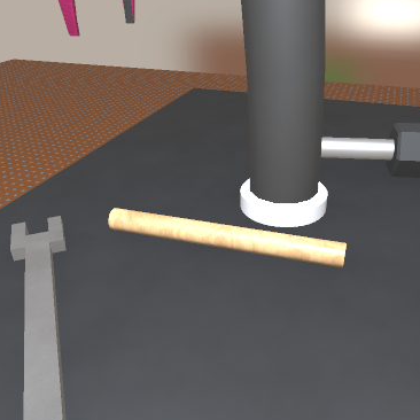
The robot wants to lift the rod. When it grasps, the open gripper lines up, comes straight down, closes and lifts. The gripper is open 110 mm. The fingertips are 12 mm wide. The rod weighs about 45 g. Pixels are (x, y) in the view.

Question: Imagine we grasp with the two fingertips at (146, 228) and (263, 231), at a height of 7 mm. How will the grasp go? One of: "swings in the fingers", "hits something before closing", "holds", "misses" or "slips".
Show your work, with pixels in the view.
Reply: Way in: a finger hits the rod at (144, 214).
Answer: hits something before closing
